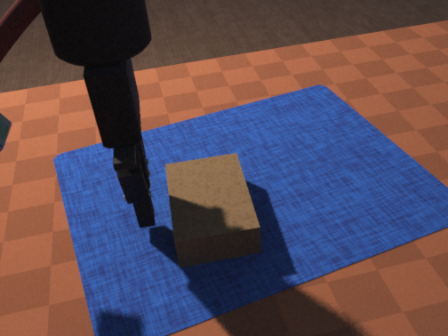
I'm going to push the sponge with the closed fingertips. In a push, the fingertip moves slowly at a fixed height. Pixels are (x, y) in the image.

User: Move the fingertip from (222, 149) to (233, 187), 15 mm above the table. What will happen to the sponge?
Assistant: It slides, and turns clockwise by about 15° (seen from above).
